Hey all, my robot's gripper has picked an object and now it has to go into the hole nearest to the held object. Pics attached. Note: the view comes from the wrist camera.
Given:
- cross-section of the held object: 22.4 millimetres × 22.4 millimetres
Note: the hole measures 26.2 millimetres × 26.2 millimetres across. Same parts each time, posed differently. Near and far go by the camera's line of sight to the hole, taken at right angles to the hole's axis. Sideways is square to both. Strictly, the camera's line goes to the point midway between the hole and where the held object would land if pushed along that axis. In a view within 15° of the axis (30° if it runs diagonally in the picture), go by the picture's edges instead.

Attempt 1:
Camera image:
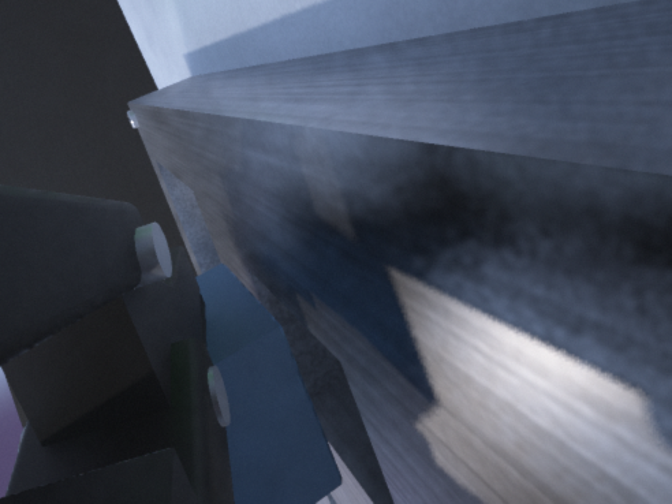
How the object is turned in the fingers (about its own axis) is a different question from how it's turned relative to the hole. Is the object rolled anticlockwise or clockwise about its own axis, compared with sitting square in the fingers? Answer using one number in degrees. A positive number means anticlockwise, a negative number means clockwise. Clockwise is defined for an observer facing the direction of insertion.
7
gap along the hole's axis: 3 mm

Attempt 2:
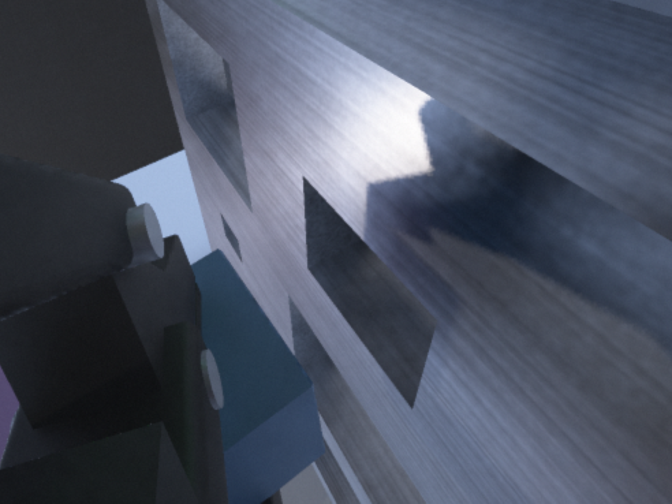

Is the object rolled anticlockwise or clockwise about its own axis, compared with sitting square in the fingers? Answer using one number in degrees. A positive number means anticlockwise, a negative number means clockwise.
-24
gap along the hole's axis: 15 mm

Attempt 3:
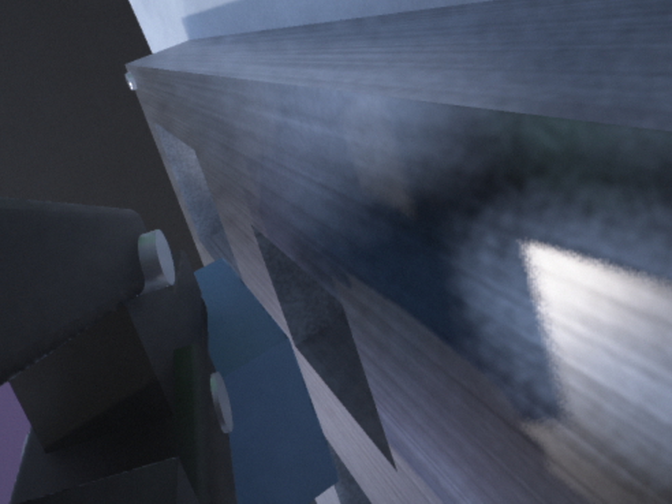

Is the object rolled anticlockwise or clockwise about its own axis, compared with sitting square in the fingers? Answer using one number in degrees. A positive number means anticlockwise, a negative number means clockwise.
0
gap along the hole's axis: 7 mm

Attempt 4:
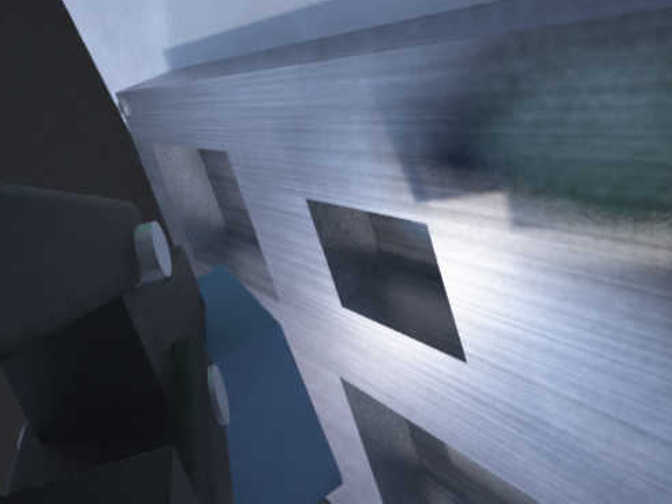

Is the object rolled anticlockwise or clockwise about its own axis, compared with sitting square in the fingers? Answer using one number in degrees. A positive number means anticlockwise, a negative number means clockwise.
8
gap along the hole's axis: 28 mm

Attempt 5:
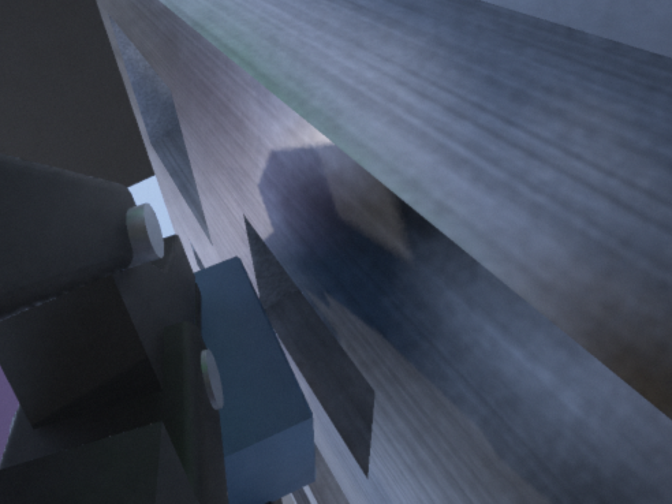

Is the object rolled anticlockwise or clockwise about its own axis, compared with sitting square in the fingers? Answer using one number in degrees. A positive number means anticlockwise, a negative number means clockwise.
-24
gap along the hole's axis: 4 mm
